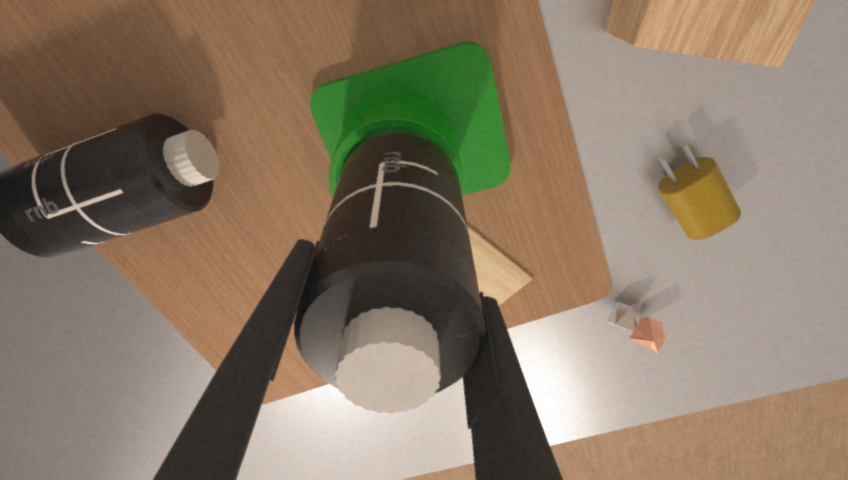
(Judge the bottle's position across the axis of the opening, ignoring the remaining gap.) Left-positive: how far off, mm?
-2 mm

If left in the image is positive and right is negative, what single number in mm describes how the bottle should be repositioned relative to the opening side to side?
+2 mm

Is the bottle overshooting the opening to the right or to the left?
right

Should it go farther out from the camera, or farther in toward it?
Farther out from the camera, 6 mm.

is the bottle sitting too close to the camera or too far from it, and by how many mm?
too close to the camera, 6 mm
